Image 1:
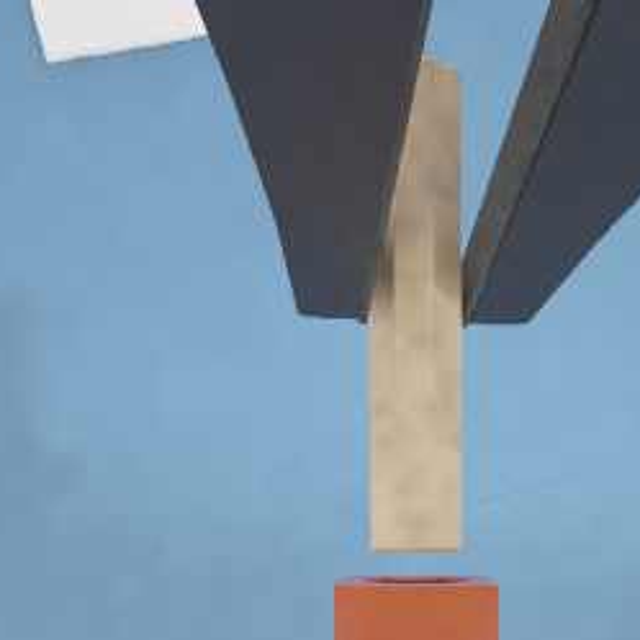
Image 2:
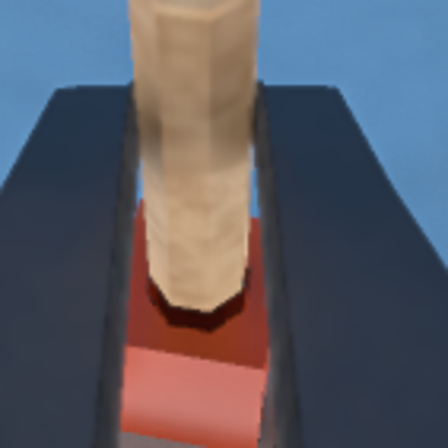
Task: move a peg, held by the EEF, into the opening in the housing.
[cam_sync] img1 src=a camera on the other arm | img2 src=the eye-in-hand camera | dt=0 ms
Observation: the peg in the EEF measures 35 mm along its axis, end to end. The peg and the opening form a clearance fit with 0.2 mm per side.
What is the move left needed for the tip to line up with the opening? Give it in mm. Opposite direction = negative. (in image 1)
0.0
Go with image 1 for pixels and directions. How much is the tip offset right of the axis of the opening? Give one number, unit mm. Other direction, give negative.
0.0
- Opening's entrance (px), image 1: (416, 580)
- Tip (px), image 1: (416, 551)
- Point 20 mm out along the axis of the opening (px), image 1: (416, 315)
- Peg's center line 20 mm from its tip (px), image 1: (414, 285)
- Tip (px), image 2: (198, 266)
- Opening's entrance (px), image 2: (199, 279)
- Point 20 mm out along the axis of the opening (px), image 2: (198, 137)
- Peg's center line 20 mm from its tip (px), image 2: (197, 117)
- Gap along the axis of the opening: 2.2 mm
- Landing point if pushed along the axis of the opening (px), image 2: (198, 279)
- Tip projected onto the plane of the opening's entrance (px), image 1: (416, 580)
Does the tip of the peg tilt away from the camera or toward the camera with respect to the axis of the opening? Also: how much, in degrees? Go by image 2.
0°
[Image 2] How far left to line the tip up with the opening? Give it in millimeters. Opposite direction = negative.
0.0
